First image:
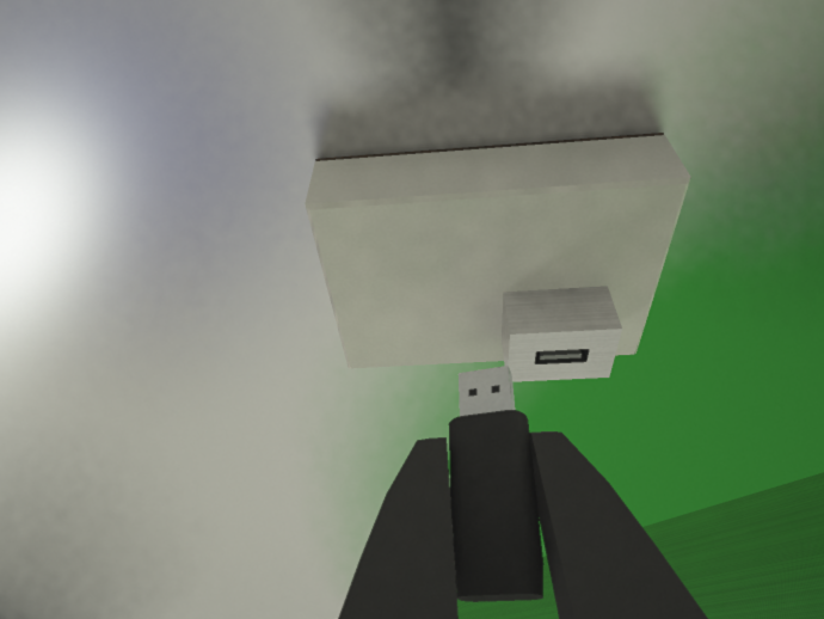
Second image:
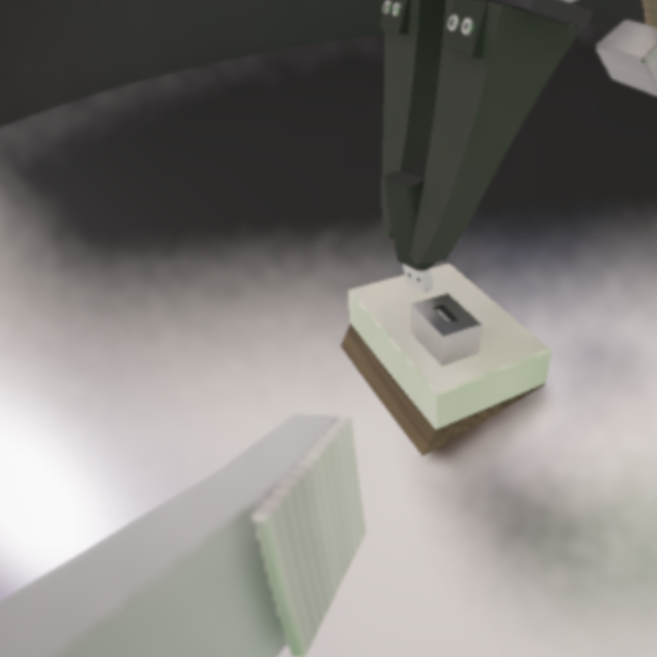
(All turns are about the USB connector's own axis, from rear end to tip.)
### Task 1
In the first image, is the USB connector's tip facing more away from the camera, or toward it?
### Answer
away
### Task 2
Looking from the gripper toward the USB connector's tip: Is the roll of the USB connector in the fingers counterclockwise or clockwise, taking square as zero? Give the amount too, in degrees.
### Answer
15° counterclockwise
